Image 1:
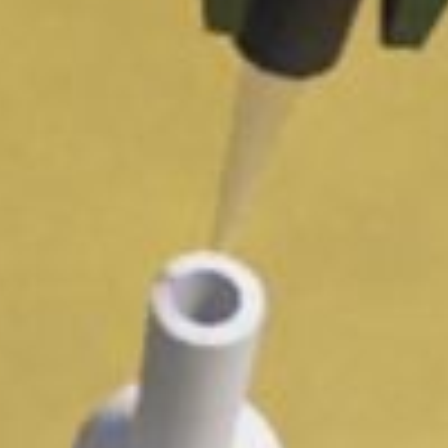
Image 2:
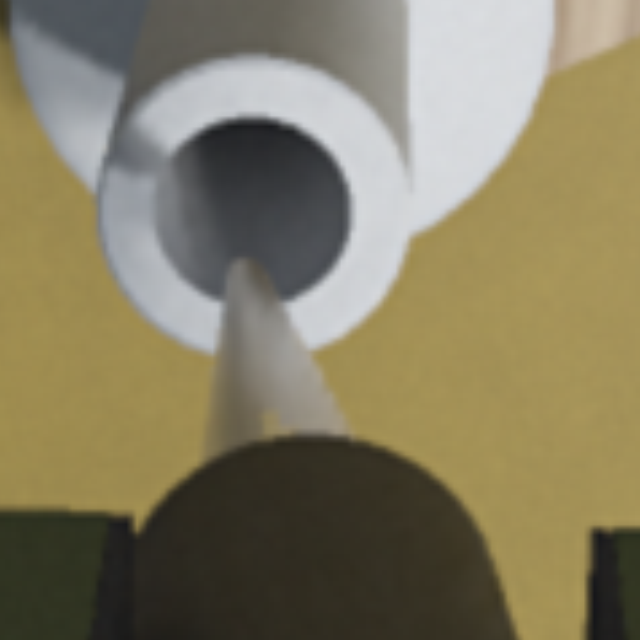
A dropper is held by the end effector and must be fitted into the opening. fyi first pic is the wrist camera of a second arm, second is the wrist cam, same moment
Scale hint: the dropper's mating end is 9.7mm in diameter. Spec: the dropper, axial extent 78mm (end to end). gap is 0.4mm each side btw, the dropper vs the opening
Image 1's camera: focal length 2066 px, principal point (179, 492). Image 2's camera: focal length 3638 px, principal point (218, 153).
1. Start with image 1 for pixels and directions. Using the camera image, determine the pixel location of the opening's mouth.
(207, 297)
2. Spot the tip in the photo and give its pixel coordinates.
(216, 247)
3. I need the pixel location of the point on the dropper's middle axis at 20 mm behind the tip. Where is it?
(246, 156)
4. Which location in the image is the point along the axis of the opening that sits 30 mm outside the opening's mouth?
(230, 163)
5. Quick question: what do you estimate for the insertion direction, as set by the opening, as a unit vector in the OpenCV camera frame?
[-0.09, 0.51, 0.85]
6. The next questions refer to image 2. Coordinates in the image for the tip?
(246, 277)
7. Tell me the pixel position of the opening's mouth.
(252, 212)
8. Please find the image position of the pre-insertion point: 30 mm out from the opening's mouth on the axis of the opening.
(226, 402)
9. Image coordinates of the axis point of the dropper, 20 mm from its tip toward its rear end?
(270, 412)
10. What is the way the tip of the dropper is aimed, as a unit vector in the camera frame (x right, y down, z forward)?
[-0.05, -0.26, 0.96]
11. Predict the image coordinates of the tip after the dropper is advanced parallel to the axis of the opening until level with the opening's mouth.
(255, 210)
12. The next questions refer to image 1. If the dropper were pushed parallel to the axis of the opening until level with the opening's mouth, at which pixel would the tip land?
(208, 296)
